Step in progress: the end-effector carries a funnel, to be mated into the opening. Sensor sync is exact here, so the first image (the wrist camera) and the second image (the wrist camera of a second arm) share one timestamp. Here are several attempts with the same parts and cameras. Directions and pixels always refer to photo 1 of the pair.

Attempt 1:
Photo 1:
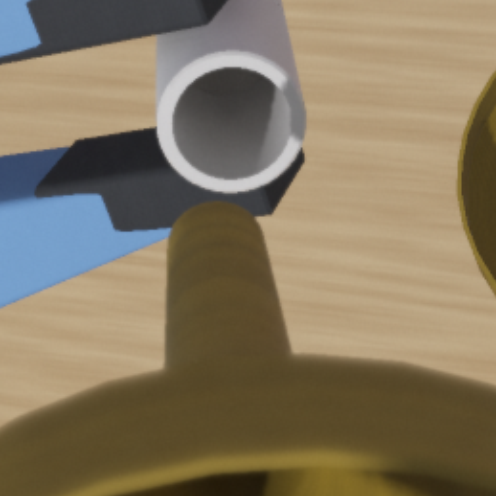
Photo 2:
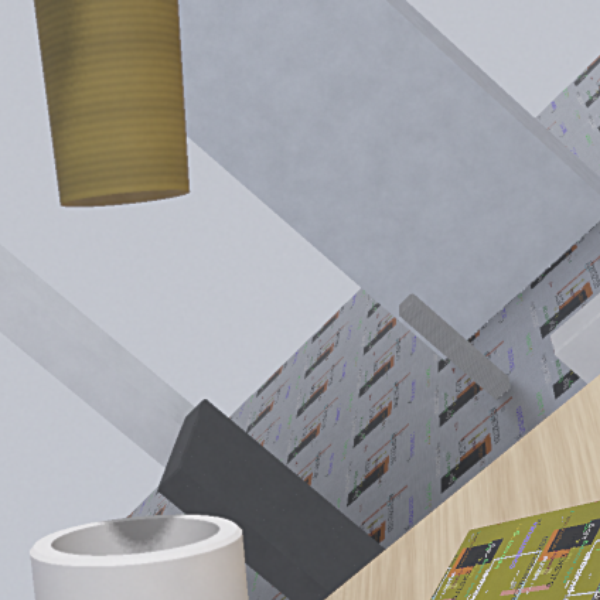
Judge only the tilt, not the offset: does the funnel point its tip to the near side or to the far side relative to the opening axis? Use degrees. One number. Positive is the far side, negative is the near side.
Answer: 0

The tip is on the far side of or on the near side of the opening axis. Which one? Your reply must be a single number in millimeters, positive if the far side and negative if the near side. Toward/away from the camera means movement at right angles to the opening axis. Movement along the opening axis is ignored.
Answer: 2.7

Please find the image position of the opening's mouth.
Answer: [231, 124]

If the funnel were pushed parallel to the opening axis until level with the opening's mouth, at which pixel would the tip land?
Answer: [208, 147]

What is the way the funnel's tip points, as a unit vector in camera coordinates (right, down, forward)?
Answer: [-0.04, -0.49, 0.87]

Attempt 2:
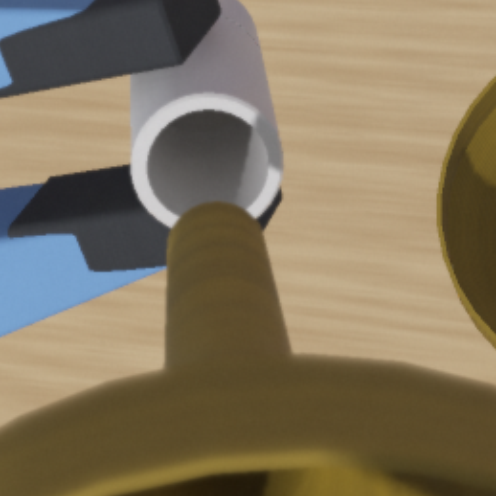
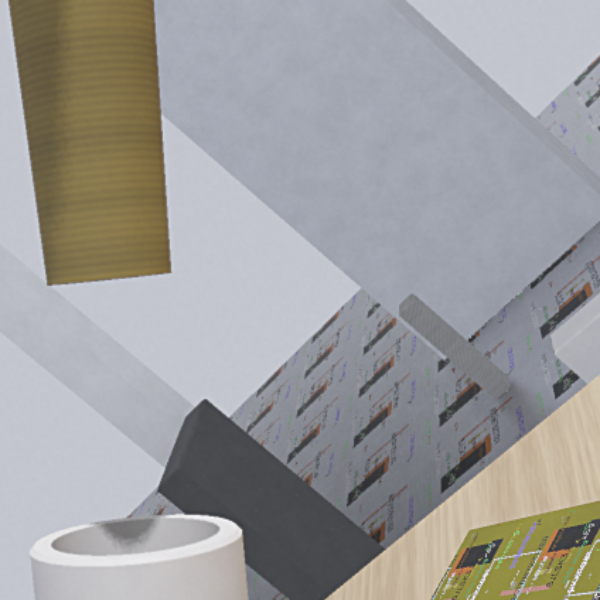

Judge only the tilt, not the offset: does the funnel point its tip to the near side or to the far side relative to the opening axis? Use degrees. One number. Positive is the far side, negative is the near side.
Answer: 0

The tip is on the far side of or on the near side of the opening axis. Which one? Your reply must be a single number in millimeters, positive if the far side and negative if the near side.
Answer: 0.0

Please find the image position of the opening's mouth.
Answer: [207, 167]

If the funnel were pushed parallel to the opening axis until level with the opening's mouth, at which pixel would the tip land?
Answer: [207, 167]

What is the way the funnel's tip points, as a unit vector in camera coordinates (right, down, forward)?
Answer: [-0.04, -0.49, 0.87]

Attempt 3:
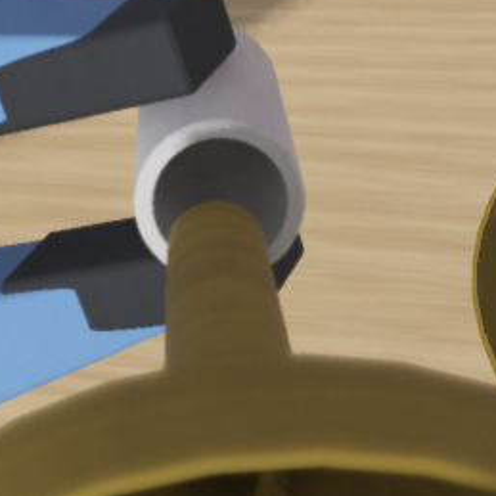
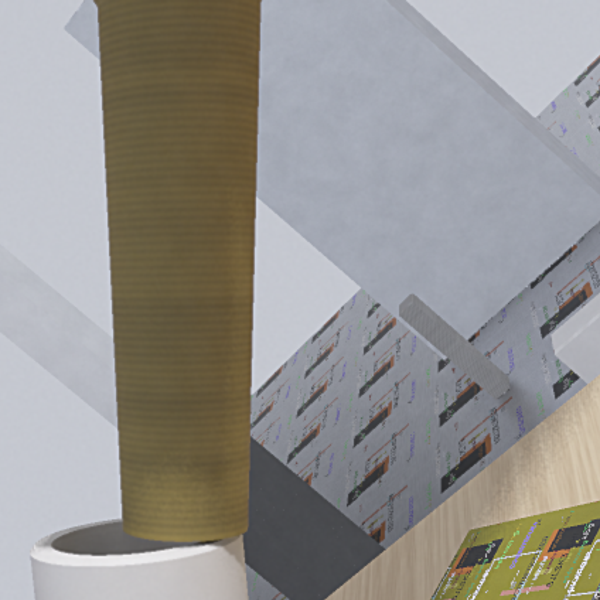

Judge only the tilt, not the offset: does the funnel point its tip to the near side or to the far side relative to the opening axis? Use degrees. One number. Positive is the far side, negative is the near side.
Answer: -5

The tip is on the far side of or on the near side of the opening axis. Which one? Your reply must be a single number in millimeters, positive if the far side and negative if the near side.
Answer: 4.5

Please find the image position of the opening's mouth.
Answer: [220, 203]

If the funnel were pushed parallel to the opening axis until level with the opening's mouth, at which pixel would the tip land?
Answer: [216, 244]

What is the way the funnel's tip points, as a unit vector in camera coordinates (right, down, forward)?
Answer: [-0.04, -0.49, 0.87]

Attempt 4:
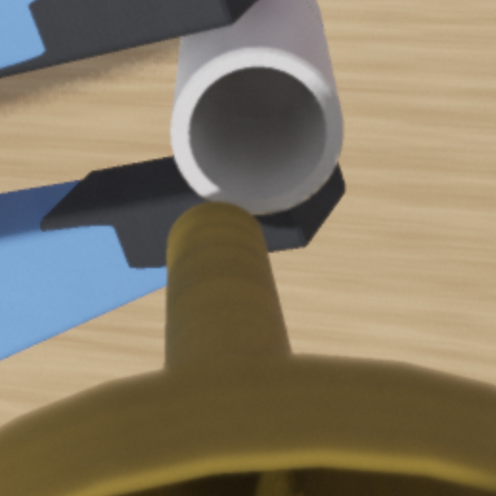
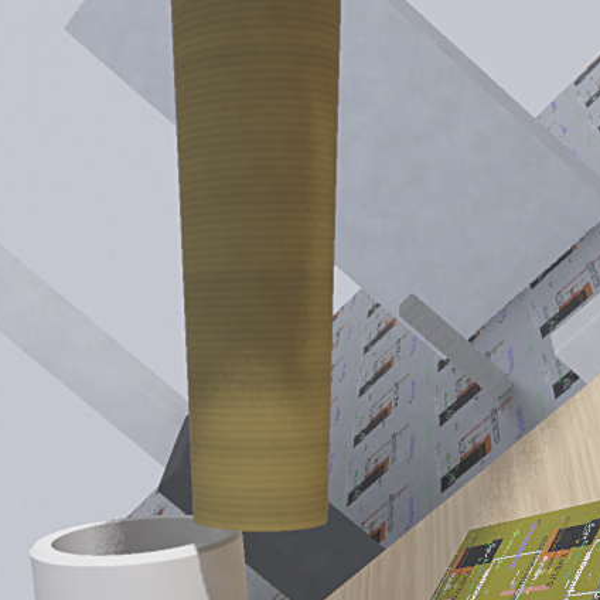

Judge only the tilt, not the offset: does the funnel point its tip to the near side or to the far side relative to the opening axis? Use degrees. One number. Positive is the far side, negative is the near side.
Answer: -4

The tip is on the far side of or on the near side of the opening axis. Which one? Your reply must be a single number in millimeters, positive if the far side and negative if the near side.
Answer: 11.9

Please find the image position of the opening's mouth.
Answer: [257, 134]

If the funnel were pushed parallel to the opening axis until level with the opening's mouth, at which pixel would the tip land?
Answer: [216, 240]

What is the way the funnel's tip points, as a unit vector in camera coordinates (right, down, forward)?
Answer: [-0.04, -0.49, 0.87]

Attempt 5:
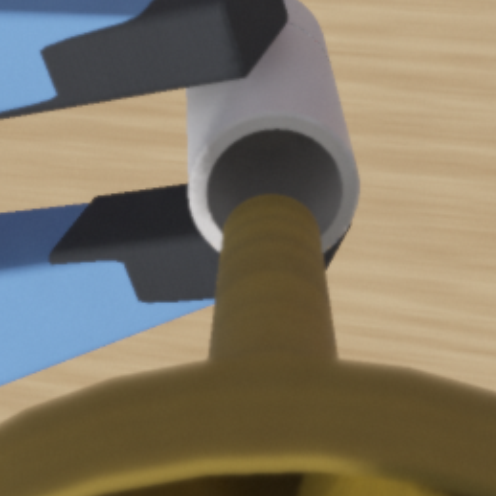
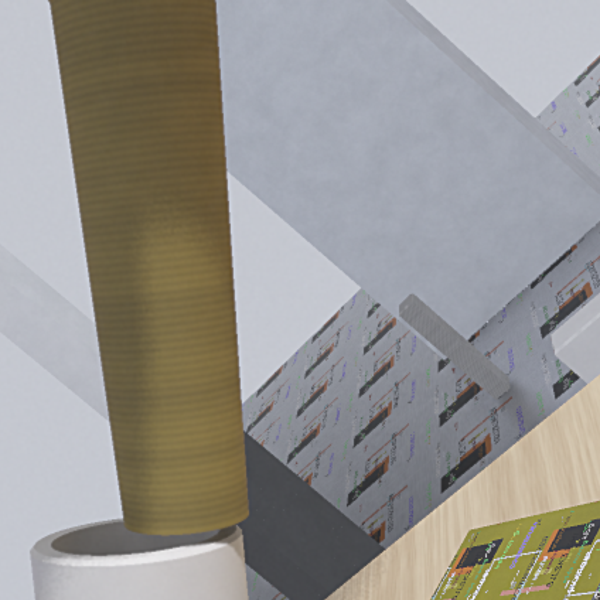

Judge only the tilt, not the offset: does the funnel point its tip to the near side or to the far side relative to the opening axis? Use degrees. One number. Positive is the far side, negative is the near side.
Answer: 0

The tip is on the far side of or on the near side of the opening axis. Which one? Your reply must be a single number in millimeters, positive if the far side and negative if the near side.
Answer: 4.7

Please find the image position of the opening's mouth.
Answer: [274, 193]

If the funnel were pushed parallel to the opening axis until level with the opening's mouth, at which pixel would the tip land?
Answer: [270, 233]

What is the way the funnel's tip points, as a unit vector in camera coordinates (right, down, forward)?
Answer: [0.03, -0.50, 0.86]
